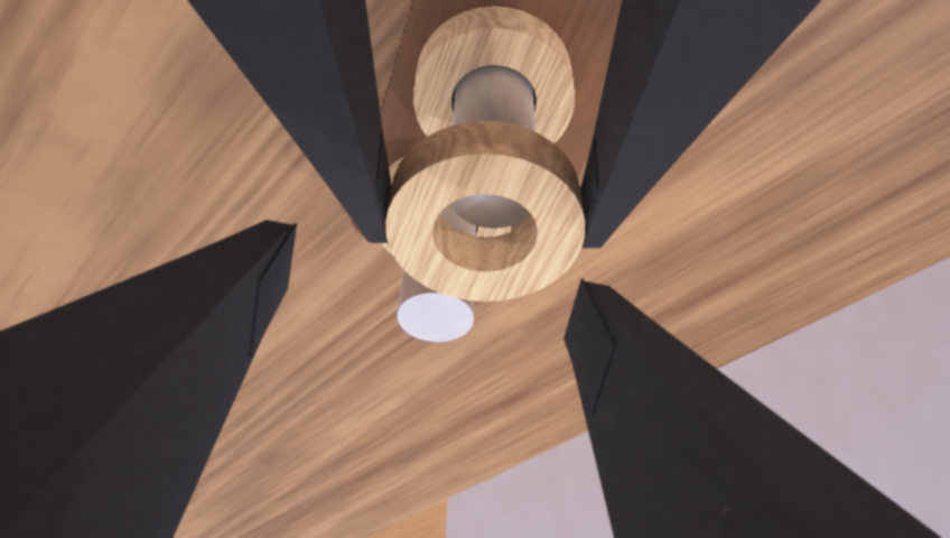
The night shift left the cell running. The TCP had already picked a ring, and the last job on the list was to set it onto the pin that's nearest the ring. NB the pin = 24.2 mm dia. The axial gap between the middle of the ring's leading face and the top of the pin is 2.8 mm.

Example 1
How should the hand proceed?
Move the ring 2.2 mm right and 0.7 mm farther from the camera. Then guide it straight on.
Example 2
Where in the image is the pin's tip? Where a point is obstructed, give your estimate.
x=493, y=195
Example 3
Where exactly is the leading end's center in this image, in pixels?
x=485, y=200
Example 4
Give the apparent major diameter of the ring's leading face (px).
189 px
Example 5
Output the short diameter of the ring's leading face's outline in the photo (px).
145 px
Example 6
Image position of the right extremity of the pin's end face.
x=539, y=195
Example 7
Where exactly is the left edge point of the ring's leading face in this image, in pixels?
x=391, y=199
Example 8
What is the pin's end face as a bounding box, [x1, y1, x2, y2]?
[448, 158, 539, 228]
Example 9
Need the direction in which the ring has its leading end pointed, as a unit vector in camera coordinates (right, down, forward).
[0.02, -0.71, 0.70]
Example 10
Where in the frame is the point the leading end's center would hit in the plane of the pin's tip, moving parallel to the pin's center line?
x=485, y=193
